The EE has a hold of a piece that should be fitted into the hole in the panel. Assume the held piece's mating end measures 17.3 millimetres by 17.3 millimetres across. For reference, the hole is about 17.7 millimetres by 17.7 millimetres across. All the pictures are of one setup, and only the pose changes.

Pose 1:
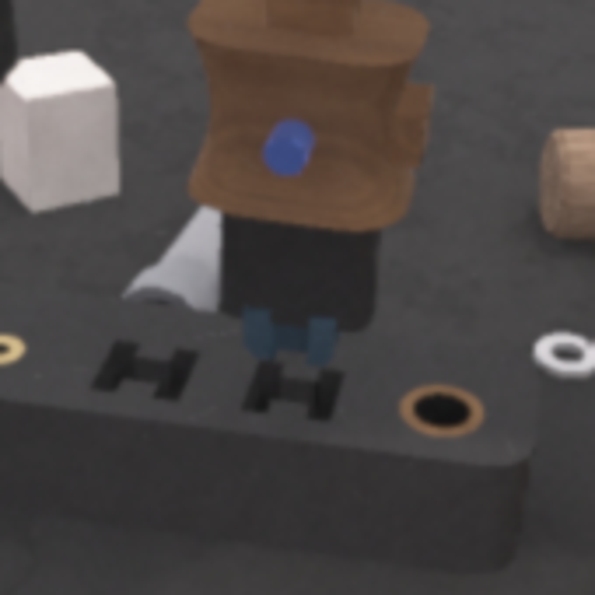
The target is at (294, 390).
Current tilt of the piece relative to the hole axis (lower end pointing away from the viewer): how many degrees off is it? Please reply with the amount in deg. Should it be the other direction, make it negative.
0

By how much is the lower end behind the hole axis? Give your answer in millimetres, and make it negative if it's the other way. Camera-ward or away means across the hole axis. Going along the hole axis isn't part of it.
0
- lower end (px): (296, 343)

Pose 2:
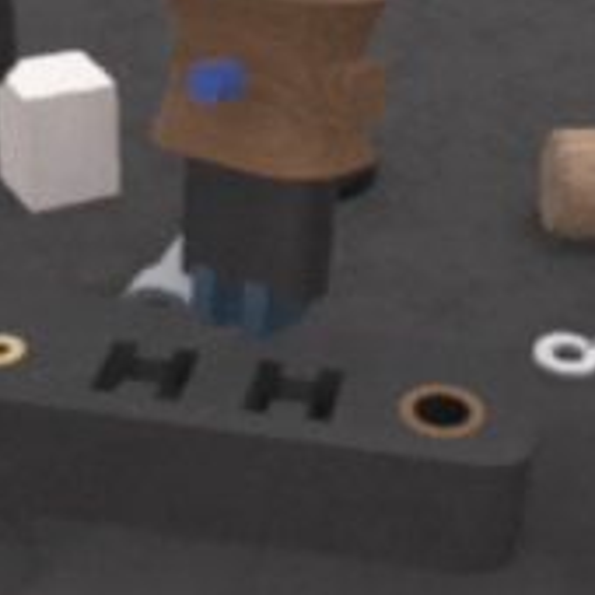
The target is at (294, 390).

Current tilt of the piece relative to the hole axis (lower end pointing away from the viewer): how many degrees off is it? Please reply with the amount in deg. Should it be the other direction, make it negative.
-12

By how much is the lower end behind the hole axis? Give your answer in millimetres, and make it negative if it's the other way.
4
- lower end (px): (251, 322)

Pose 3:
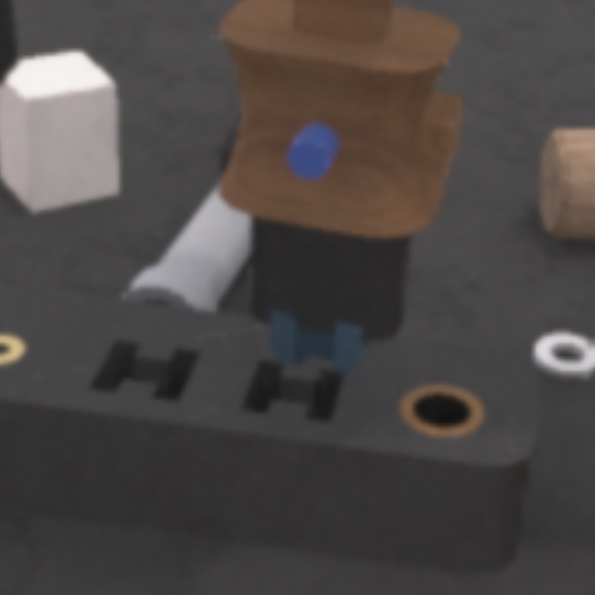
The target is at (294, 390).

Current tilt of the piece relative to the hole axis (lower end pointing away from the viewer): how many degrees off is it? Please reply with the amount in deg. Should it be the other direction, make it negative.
-1
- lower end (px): (324, 351)

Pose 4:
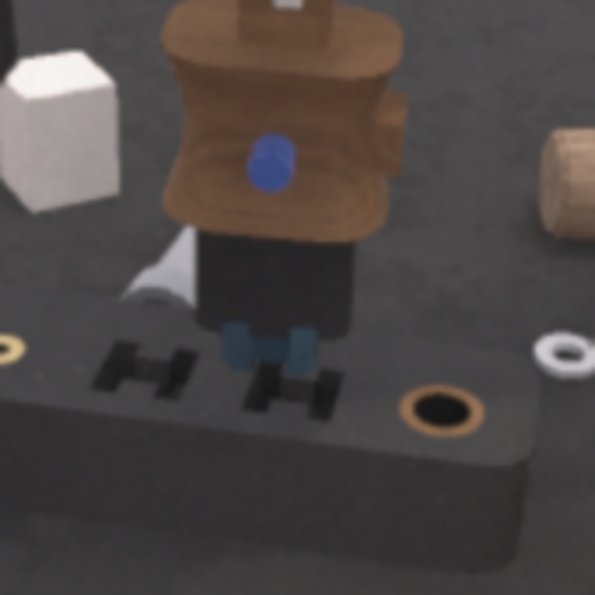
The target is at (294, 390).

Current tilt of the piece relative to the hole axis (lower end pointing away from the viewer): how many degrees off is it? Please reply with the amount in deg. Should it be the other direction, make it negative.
1

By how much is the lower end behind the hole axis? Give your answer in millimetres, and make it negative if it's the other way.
-2
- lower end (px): (272, 353)

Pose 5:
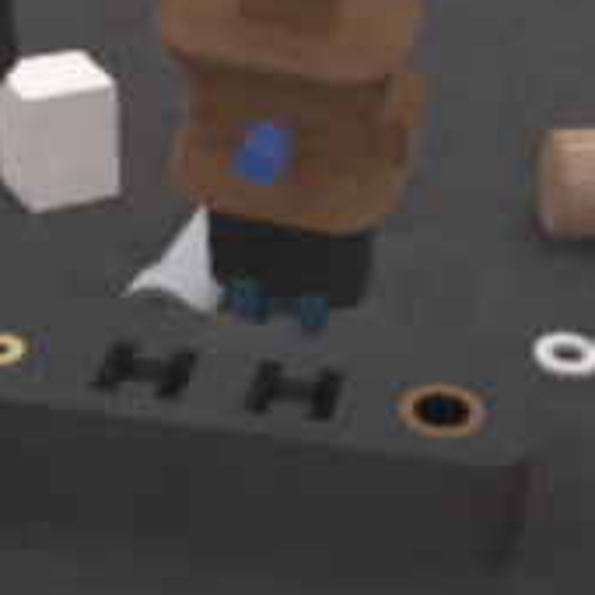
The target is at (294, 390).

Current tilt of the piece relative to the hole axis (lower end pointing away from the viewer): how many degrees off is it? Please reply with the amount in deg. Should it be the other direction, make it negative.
14

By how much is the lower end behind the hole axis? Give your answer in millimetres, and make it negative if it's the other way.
-4
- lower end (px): (290, 304)

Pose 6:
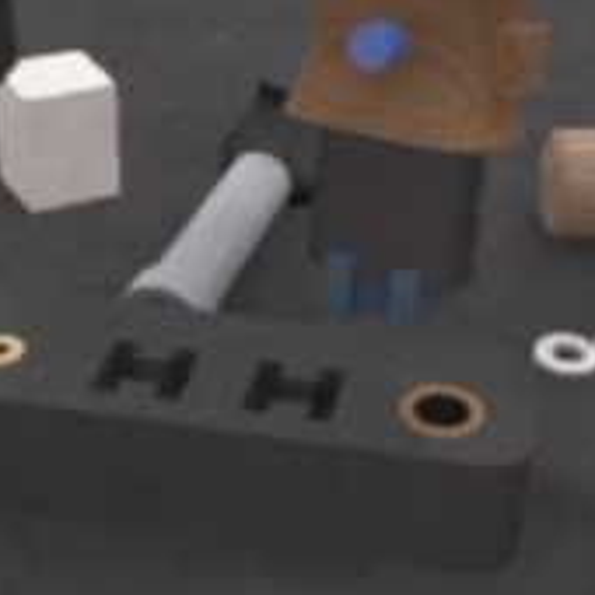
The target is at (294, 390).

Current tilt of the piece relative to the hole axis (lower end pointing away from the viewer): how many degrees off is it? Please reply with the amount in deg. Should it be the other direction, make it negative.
-13

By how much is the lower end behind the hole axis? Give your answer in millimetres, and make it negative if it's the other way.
-17
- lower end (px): (385, 313)

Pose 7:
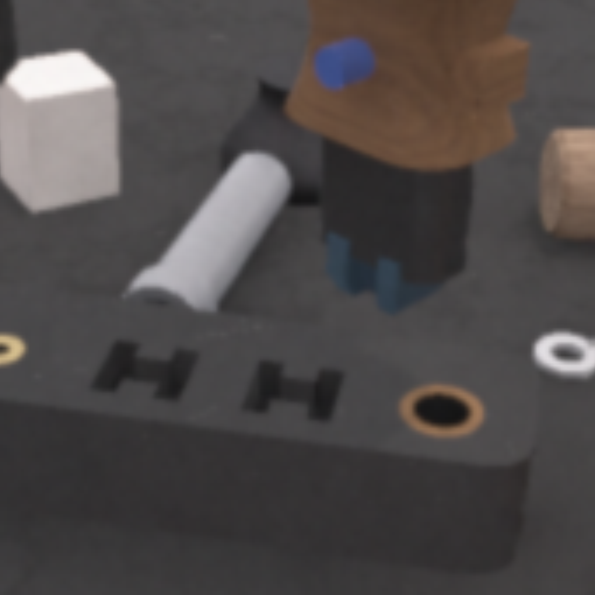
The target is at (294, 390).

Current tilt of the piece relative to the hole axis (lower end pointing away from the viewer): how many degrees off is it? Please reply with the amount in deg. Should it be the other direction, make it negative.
-2

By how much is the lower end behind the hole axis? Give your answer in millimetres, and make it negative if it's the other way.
0
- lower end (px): (388, 290)

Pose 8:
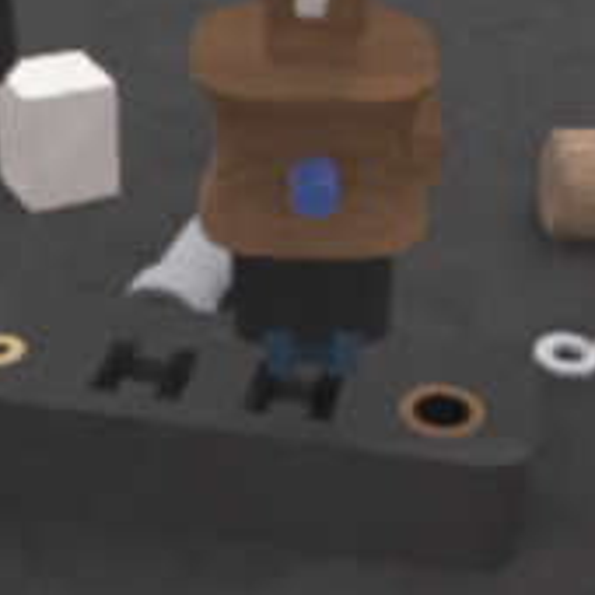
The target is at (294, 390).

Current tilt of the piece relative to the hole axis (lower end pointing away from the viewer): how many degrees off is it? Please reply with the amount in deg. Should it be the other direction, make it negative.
7

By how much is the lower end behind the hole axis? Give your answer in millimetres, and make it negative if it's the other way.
-5
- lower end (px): (311, 353)
